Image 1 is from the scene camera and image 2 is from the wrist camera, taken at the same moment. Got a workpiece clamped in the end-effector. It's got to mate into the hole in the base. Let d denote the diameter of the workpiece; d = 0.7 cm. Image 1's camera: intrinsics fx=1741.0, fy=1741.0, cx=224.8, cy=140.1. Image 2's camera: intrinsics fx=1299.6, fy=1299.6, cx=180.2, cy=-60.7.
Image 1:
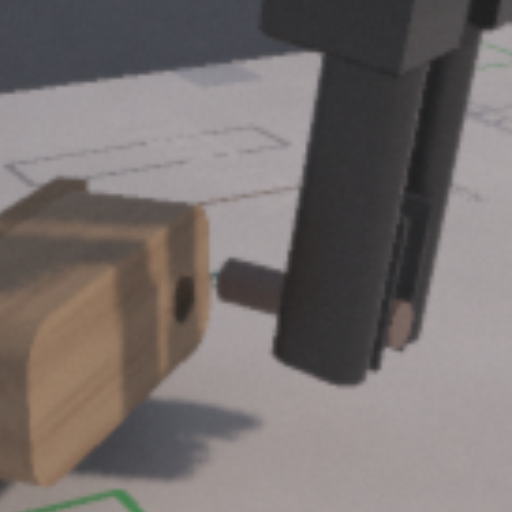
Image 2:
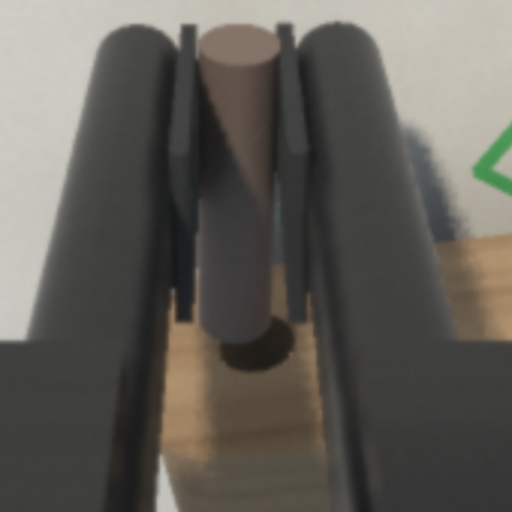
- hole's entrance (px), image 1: [184, 298]
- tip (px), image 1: [228, 279]
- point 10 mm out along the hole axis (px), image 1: [243, 306]
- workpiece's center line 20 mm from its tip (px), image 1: [341, 309]
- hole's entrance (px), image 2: [256, 340]
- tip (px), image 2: [234, 317]
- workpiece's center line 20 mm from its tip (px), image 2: [237, 142]
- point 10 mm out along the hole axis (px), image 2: [239, 265]
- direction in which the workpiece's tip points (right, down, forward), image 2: [0.00, 0.90, 0.44]
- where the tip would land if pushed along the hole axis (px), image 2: [246, 369]
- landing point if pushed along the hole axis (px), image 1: [186, 274]

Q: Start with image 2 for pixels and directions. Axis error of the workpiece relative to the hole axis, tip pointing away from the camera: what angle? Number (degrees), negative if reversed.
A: -1

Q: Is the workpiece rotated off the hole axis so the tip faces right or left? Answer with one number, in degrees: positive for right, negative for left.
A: -11

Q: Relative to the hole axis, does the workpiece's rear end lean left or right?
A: right

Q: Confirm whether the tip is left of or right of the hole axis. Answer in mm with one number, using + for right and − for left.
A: -1.6

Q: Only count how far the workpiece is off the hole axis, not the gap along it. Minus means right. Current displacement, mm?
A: 1.6 mm

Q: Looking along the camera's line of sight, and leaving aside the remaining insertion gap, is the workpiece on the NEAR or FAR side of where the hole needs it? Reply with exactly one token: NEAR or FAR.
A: NEAR

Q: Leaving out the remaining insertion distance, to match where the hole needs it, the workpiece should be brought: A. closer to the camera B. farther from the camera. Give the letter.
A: B

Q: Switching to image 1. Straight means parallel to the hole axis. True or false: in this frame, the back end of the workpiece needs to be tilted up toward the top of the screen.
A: True
